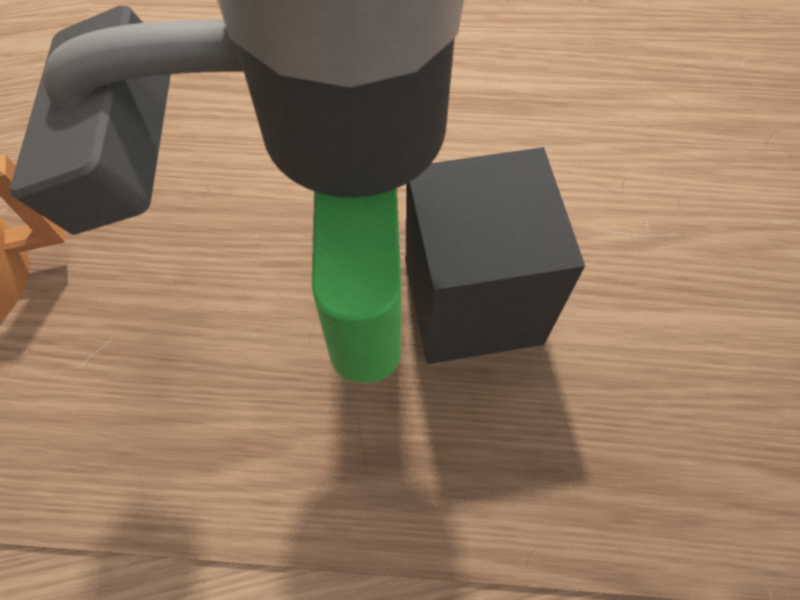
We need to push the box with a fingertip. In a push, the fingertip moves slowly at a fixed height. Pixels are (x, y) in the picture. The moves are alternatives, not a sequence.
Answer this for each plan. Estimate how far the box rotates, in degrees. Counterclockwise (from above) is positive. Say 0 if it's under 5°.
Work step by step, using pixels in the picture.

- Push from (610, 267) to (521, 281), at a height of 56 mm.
Center of mass: (481, 263)
Looking along the push, its line passes 20 mm left of the center of mass.
Pushing on the left turns it clockwise.
Answer: -23

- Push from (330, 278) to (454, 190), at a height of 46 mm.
Center of mass: (481, 263)
Looking along the push, its line passes 36 mm left of the center of mass.
Pushing on the left turns it clockwise.
Answer: -41
